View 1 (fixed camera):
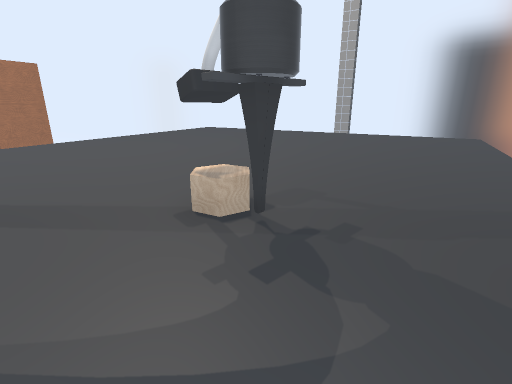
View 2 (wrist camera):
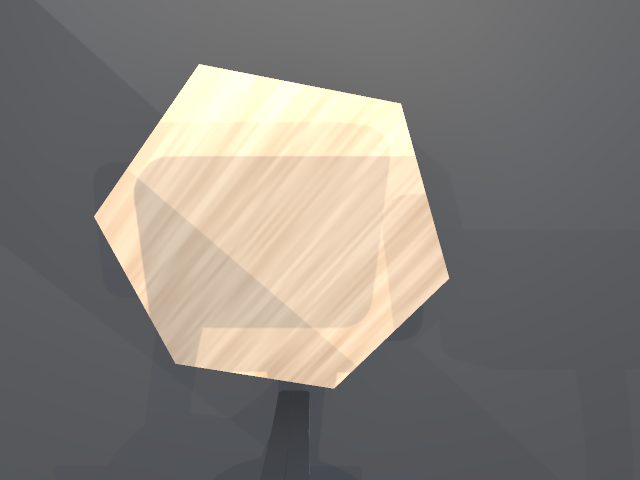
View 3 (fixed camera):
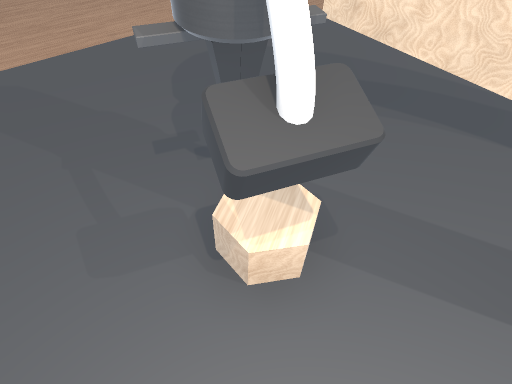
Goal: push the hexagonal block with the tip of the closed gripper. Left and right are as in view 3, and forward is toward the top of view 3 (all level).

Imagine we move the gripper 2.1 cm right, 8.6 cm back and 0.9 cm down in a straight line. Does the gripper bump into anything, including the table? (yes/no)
yes
